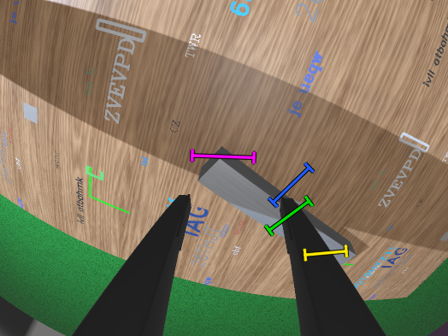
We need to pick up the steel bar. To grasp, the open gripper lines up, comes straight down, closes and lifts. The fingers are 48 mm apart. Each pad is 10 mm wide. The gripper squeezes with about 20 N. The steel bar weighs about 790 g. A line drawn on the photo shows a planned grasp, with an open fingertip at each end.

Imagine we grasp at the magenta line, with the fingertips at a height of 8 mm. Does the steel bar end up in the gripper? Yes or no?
No
